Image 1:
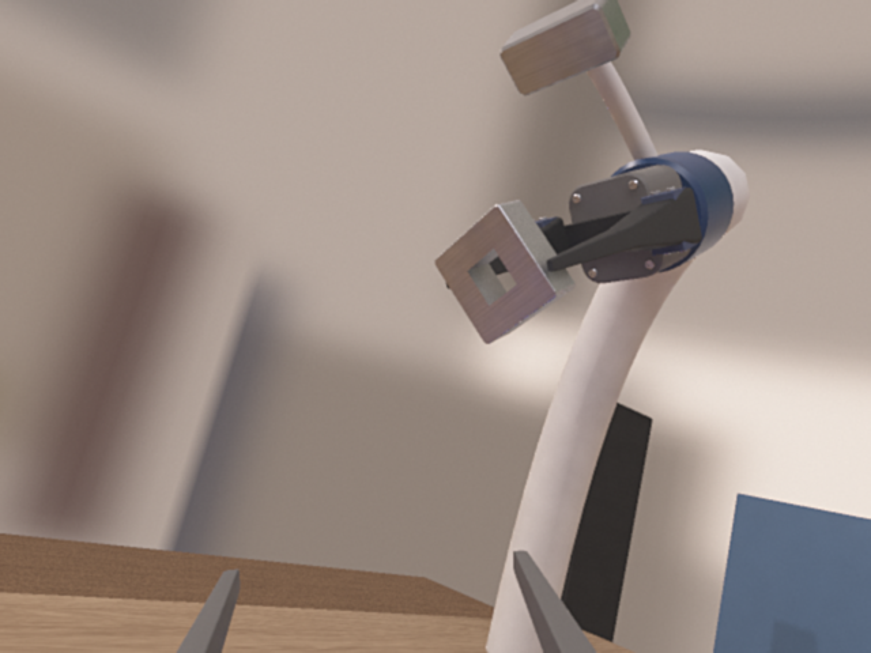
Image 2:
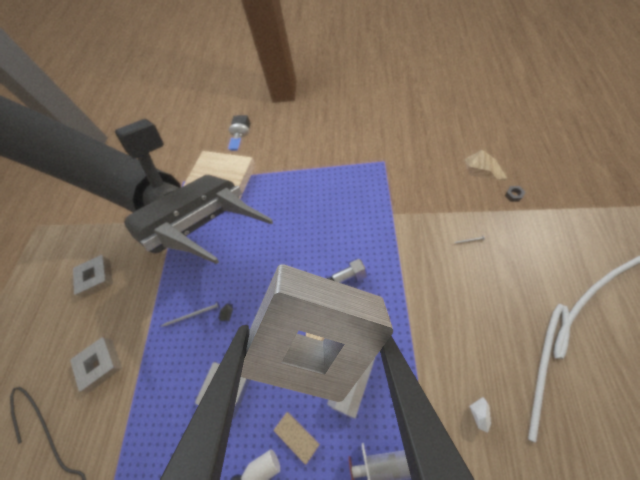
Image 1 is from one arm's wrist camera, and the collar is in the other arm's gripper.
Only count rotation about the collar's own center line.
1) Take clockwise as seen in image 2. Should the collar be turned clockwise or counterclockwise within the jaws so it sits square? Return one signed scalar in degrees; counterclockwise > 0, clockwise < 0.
23.6

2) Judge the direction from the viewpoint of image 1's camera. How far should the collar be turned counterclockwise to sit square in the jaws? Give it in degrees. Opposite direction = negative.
-23.6

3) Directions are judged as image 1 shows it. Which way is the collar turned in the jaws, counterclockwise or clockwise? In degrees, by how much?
Counterclockwise, 23.6 degrees

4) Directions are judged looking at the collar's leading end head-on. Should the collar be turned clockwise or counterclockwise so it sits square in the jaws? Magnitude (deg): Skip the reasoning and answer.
Clockwise, 23.6 degrees
